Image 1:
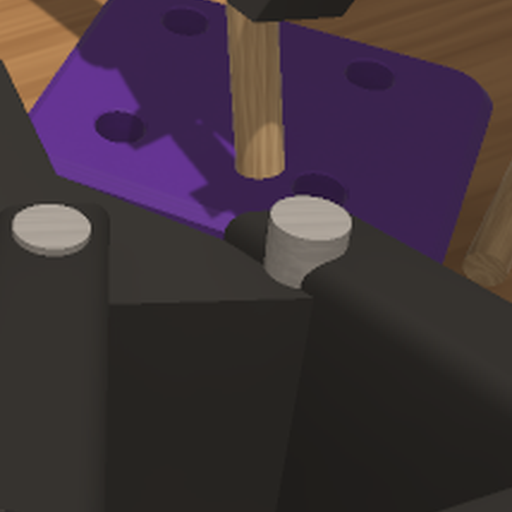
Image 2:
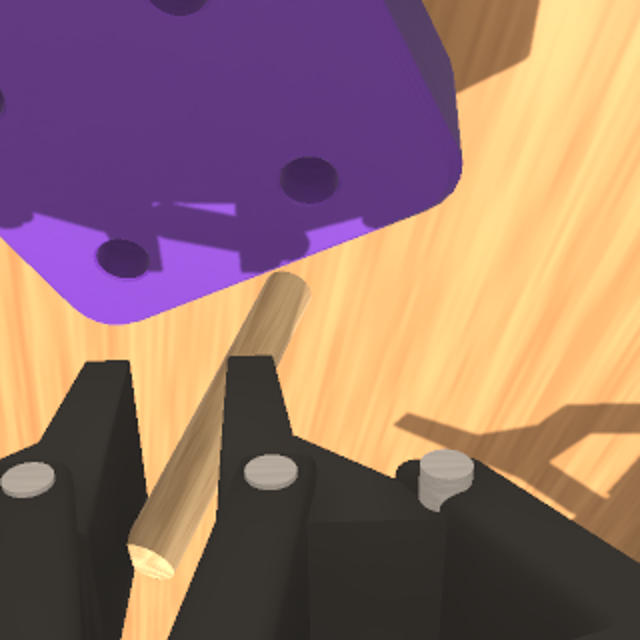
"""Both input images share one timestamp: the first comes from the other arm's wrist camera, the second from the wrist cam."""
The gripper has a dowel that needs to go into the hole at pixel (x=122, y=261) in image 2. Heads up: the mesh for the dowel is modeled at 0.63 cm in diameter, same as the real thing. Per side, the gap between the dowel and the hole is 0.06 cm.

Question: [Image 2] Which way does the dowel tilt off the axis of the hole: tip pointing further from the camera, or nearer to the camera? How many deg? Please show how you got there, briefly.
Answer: If it were straight, the dowel would be seen about 45° from end-on
It's seen about 49° from end-on
Its back end leans 49 - 45 = 4° further from the camera, so its tip points nearer to the camera
Final answer: 4 deg nearer
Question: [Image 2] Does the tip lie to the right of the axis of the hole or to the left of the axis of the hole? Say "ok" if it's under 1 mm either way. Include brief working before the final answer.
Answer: Tip at [288, 289], hole at [122, 261]
Gap along the axis ≈ 8.0 mm
Pushed straight in, it lands at [291, 247]
Its miss has a component of 165.3 px to the right
Scale that way ≈ 7.25 px/mm
Offset = 165.3 / 7.25 = 22.8 mm
Final answer: right
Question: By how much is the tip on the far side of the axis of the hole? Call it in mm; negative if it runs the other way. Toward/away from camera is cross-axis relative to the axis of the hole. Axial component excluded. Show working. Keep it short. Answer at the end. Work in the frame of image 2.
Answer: Image 2: tip at [288, 289], hole at [122, 261]
Image 1: tip at [260, 167], hole at [120, 125]
Let g be the gap along the axis, d the offset away from image 2's camera, and s the offset to the right in image 2
s ≈ 22.8 mm
In image 2 it looks -1.4 mm out along the axis: 0.71 g + 0.7 d - 0.08 s = -1.4
In image 1 it looks -2.9 mm out along the axis: 0.77 g - 0.37 d - 0.52 s = -2.9
Solving: g = 8.0 mm, d = -7.5 mm
Final answer: -7.5
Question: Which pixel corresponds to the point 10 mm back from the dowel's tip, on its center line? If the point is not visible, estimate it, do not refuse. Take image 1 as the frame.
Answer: [256, 100]
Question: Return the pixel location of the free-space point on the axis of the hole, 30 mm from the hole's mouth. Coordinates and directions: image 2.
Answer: [86, 432]
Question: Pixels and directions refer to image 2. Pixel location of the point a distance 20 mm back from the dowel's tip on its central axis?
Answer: [230, 401]
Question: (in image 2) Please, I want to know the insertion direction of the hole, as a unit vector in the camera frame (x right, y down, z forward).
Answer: [0.05, -0.80, 0.60]
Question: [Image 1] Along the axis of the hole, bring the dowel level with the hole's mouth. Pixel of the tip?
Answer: [249, 210]
